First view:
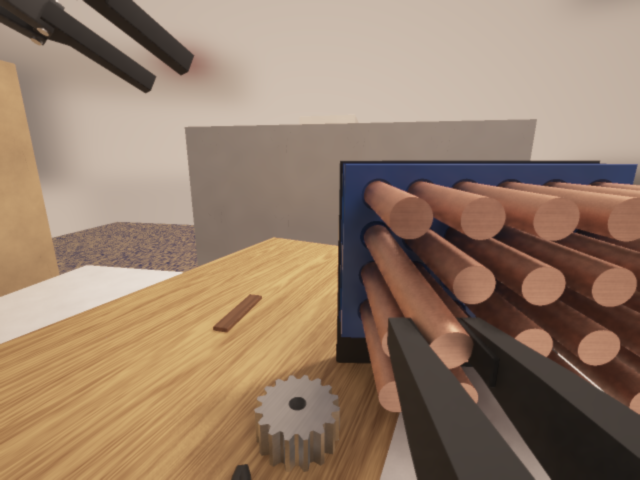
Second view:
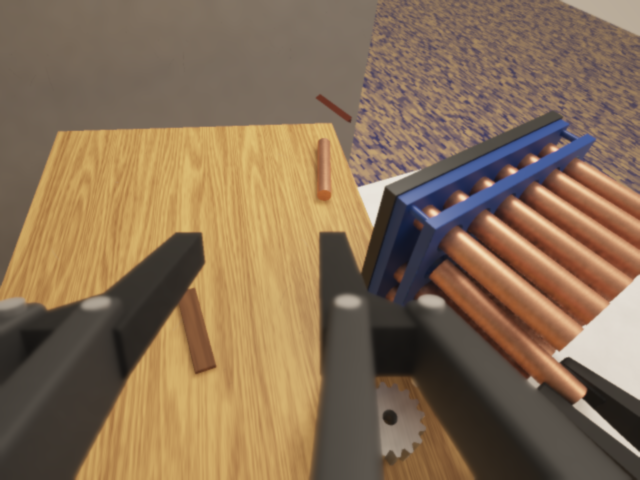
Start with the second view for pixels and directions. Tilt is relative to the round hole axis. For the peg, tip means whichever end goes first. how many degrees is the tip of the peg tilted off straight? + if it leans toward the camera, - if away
+11°
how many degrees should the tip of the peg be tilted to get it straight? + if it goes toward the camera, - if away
-11°
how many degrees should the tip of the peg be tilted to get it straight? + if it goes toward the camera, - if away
-11°
